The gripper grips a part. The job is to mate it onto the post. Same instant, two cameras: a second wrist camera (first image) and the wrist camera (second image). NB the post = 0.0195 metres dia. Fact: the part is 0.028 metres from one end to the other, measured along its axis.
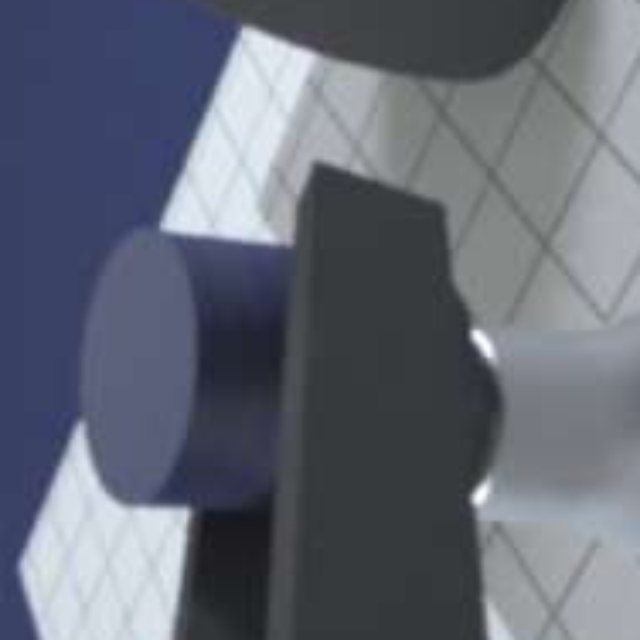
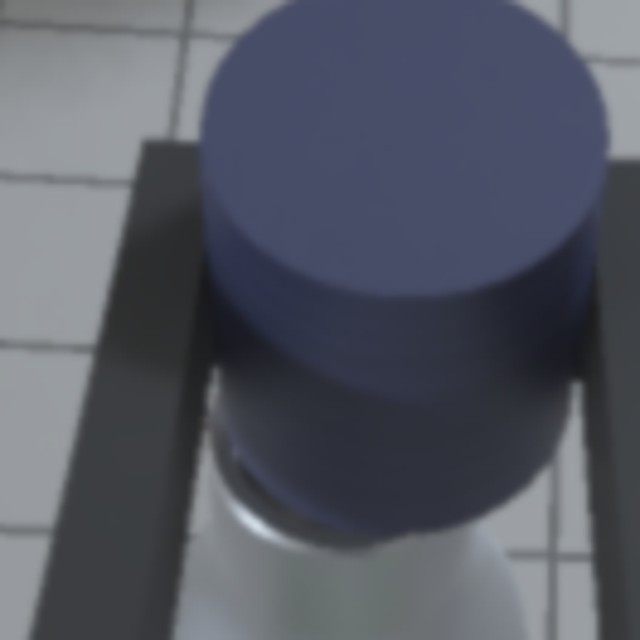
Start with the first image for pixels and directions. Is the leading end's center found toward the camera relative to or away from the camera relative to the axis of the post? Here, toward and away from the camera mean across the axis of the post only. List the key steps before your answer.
The first image: leading end at (408, 385), post at (444, 420)
The second image: leading end at (396, 382), post at (346, 430)
Let g be the gap along the axis, d the offset away from the first image's camera, and s the offset downward in the first image
s ≈ -3.2 mm
In the first image it looks 3.6 mm out along the axis: 0.83 g + 0.56 d + 0.01 s = 3.6
In the second image it looks 3.4 mm across the axis (right is positive): -0.56 d - 0.83 s = 3.4
Solving: g = 5.3 mm, d = -1.3 mm
So: toward
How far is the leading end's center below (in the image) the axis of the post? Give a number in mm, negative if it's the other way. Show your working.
Leading end at (408, 385), post at (444, 420)
Gap along the axis ≈ 5.4 mm
Pushed straight on, it lands at (454, 389)
Its miss has a component of 32.4 px up in the image
Scale that way ≈ 10.24 px/mm
Offset = 32.4 / 10.24 = 3.2 mm
So: -3.2
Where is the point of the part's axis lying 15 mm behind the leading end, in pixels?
(269, 376)
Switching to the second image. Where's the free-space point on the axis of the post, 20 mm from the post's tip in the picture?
(347, 266)
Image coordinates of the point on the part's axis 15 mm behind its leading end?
(401, 255)
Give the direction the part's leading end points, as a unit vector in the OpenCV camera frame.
[-0.09, 0.58, 0.81]
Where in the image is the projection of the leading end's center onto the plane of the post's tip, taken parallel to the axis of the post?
(395, 423)
